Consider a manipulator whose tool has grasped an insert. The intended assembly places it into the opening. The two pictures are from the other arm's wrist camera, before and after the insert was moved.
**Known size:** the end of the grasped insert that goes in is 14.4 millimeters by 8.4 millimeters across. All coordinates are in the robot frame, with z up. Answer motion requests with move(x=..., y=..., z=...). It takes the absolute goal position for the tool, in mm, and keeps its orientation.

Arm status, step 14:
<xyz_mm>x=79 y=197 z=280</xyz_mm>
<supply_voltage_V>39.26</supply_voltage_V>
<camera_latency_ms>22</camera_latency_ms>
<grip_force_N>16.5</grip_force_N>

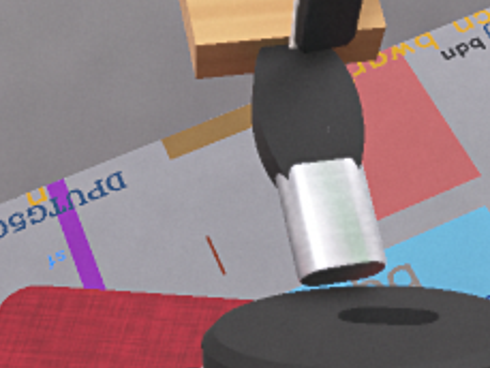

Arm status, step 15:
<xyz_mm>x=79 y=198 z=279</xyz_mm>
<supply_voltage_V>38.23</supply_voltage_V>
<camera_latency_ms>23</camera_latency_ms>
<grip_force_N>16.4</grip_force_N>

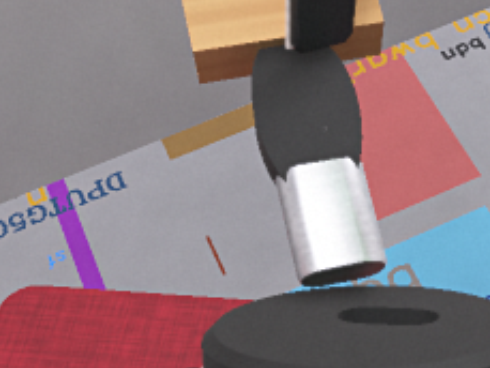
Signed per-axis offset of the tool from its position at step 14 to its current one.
x=0 y=1 z=-1

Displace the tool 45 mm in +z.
move(x=79, y=198, z=324)

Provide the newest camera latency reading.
23 ms
